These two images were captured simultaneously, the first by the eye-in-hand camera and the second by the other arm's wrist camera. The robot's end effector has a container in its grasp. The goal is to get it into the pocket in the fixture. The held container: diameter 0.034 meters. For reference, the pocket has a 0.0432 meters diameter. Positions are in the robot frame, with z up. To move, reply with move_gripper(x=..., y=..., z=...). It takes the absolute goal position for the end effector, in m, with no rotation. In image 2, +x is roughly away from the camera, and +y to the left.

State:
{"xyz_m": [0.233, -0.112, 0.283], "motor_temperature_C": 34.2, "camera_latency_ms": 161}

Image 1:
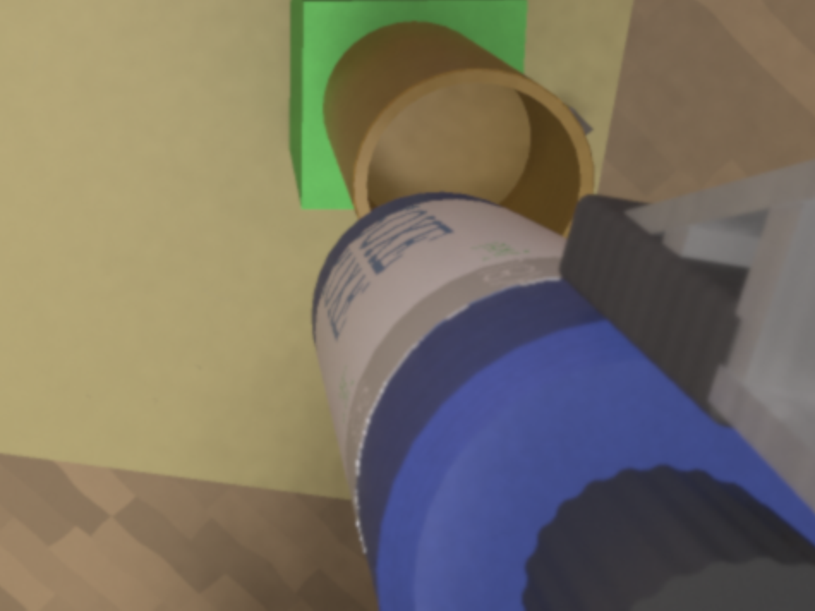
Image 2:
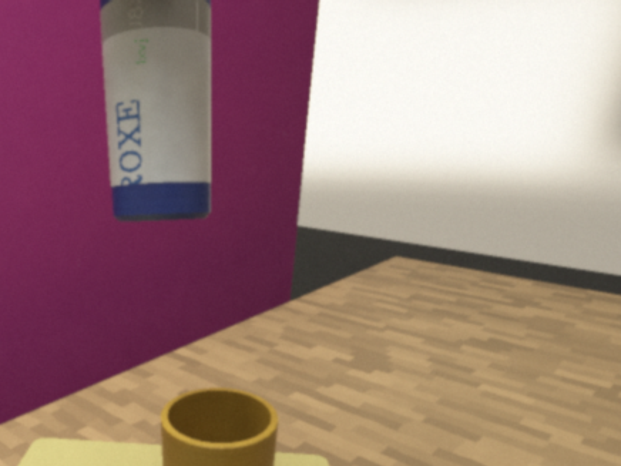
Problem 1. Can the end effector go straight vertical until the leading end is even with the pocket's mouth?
move_gripper(x=0.233, y=-0.112, z=0.206)
